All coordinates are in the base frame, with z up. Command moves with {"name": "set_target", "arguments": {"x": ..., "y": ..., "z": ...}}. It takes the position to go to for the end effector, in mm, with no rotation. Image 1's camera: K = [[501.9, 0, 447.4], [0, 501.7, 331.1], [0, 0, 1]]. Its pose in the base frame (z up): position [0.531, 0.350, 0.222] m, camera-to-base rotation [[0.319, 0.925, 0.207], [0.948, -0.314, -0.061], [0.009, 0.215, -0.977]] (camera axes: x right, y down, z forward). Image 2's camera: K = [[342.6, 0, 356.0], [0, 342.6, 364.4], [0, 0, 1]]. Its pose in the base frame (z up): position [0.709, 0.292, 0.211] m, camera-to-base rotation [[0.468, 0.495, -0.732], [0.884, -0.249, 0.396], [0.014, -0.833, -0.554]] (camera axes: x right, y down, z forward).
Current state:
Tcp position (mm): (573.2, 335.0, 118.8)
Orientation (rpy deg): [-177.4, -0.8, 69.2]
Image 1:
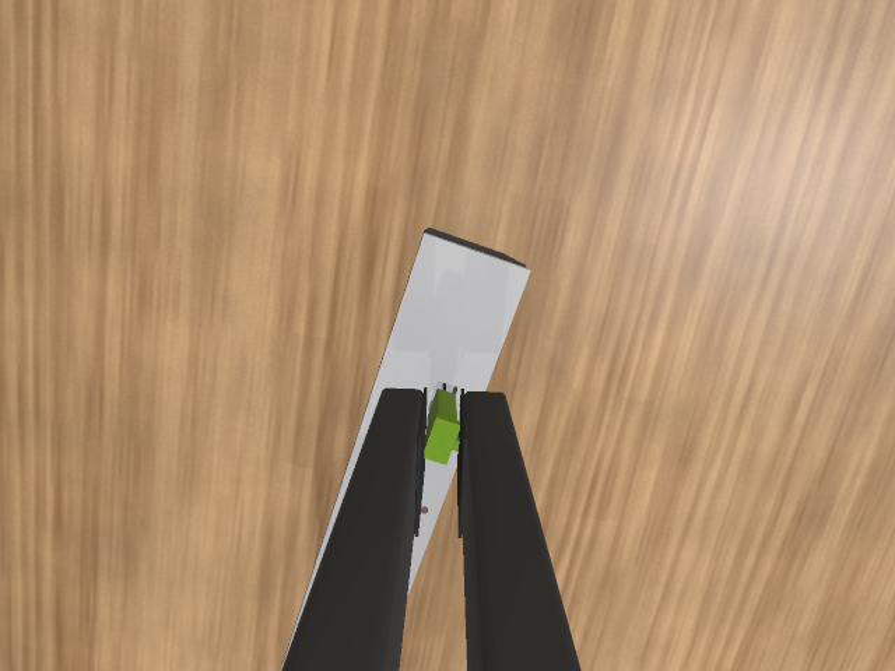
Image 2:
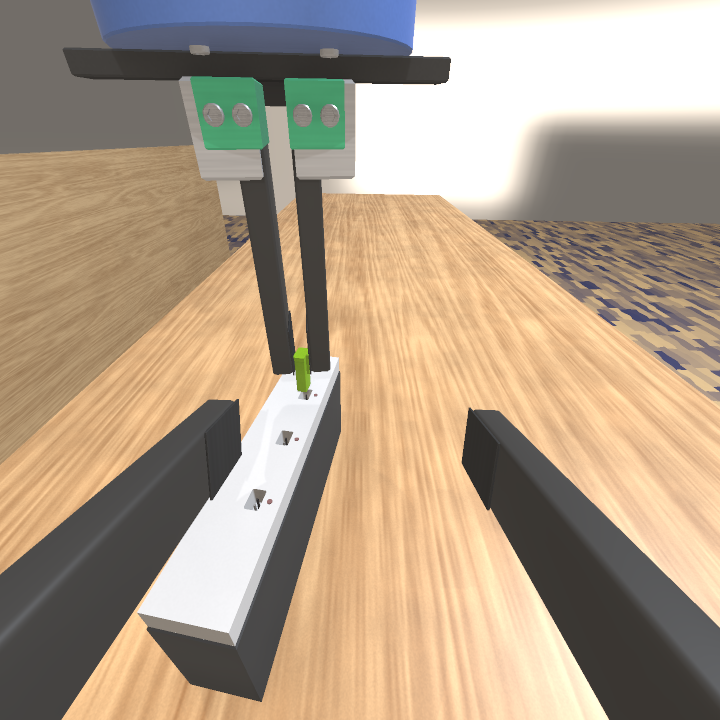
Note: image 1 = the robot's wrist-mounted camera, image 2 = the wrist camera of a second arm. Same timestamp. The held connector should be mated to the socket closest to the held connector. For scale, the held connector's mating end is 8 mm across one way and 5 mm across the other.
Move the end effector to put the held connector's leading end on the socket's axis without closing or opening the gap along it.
{"name": "set_target", "arguments": {"x": 573.3, "y": 335.2, "z": 118.8}}
